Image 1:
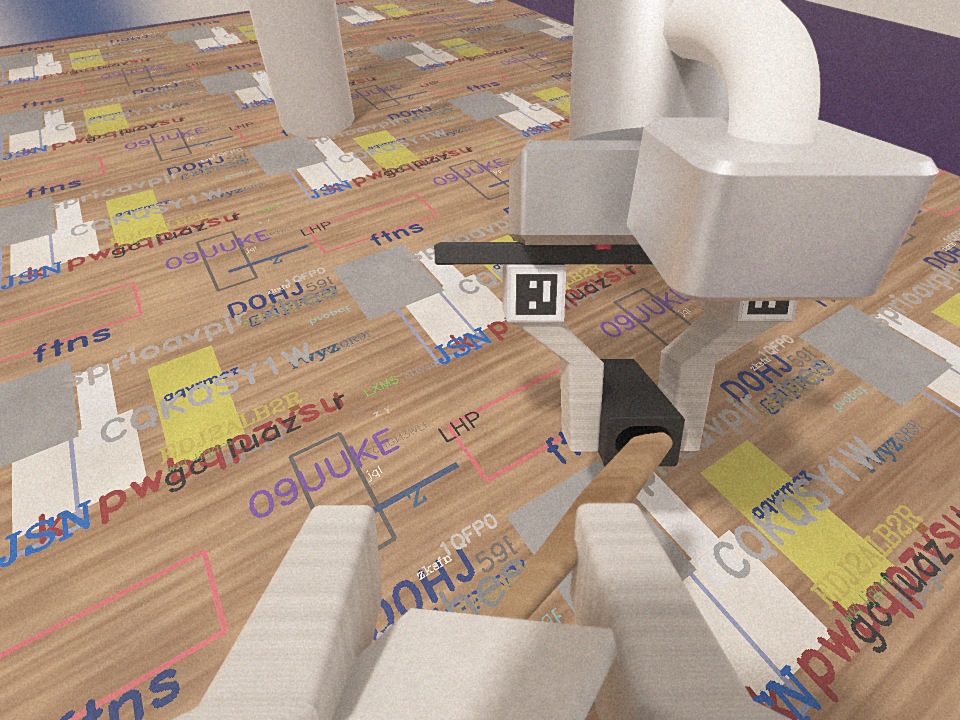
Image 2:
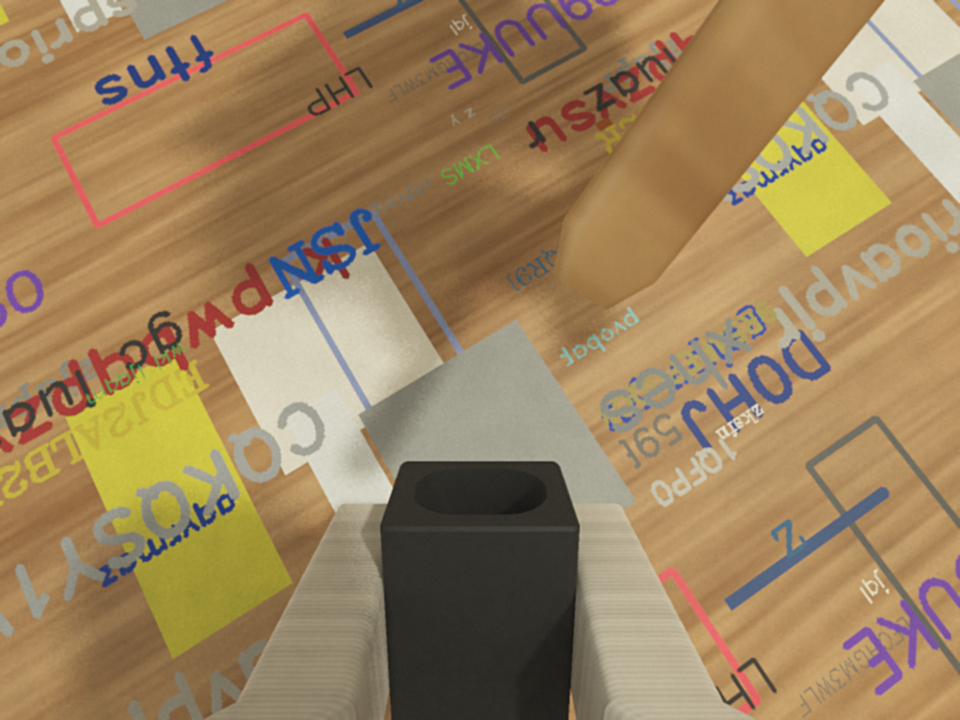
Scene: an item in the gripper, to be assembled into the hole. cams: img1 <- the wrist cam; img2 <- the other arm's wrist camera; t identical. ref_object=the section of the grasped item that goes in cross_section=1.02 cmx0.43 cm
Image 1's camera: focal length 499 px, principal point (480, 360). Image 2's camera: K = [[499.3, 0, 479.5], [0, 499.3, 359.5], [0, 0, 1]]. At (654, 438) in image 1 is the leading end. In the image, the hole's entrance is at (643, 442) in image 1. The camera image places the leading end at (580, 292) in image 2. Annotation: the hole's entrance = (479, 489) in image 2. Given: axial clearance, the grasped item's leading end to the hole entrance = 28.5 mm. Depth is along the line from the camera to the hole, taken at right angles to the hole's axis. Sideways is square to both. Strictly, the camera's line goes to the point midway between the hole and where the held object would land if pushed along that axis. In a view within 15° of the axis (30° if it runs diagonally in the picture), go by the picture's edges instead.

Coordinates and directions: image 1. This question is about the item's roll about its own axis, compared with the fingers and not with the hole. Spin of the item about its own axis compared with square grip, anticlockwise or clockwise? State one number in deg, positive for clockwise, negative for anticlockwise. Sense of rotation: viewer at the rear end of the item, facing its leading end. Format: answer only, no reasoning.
-19
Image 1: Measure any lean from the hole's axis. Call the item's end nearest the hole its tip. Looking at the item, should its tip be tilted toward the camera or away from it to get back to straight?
toward
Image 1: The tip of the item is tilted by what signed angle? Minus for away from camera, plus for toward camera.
-26°
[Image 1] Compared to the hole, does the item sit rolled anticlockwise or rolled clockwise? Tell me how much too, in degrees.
anticlockwise, 22°
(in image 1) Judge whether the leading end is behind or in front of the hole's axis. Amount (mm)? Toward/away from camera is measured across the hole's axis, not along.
in front, 19 mm
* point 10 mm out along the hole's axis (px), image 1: (654, 460)
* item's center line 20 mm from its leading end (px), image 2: (755, 62)
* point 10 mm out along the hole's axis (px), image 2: (479, 419)
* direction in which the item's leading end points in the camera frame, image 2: [-0.55, 0.77, 0.32]
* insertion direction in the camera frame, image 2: [0.00, 0.97, 0.26]
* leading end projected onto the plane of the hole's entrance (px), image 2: (565, 581)
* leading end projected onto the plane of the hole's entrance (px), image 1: (622, 390)
